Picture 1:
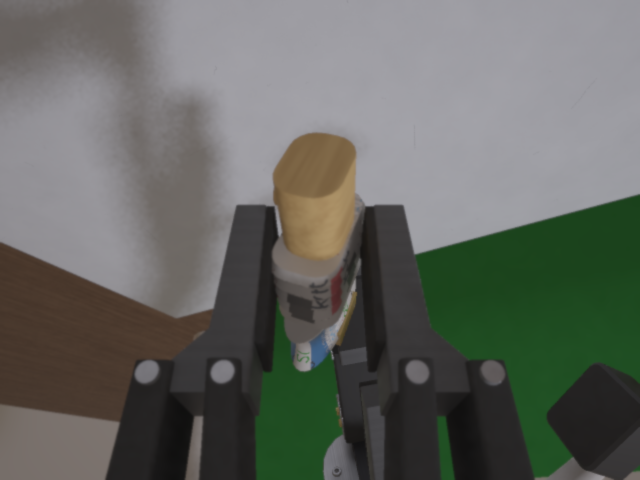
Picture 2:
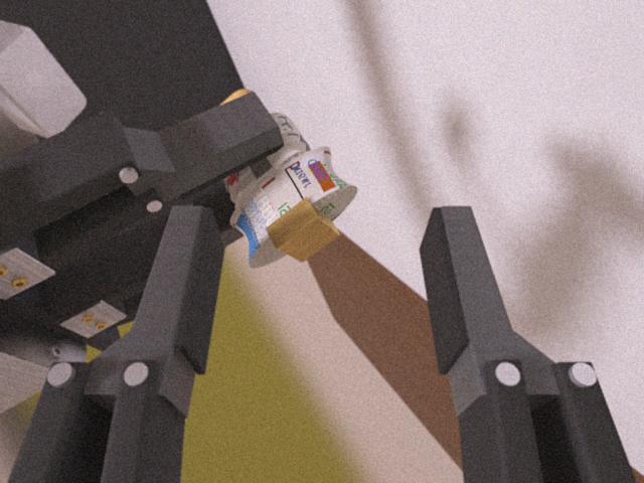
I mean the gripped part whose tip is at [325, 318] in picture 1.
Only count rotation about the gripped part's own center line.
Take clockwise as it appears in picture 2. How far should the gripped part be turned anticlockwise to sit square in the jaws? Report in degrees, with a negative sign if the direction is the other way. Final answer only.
-20.4
